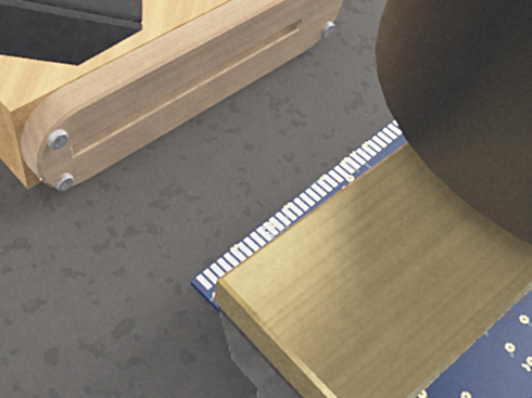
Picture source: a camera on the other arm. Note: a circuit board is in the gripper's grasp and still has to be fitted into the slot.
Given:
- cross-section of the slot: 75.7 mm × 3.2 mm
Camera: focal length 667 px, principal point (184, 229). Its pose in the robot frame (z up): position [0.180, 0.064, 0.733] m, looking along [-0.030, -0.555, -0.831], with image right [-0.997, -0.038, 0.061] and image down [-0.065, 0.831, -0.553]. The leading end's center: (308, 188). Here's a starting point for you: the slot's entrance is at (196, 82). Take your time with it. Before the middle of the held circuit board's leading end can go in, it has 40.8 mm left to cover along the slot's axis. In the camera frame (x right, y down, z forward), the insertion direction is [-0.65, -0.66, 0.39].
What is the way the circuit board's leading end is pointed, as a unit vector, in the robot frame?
[0.70, -0.71, 0.01]
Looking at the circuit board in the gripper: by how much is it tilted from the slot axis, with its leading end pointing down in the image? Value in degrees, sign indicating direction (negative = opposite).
1
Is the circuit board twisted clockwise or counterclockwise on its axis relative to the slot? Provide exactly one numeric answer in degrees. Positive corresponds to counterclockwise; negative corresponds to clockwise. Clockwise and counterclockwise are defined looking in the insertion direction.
2
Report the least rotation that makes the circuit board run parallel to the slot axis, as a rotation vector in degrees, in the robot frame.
[0, 0, -2]
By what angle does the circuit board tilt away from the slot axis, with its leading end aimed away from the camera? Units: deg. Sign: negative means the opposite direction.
-2
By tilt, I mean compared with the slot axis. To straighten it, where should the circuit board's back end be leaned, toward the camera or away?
It should be leaned toward the camera.
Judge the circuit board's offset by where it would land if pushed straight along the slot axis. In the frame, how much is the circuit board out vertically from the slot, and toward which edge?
1.4 mm, toward the bottom edge
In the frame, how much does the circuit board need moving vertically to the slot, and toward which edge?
1.4 mm, toward the top edge
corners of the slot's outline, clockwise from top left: (73, 147), (300, 20), (298, 29), (74, 156)
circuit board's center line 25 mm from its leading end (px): (393, 260)
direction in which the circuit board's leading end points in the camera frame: [-0.67, -0.65, 0.37]
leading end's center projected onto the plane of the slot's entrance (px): (193, 87)
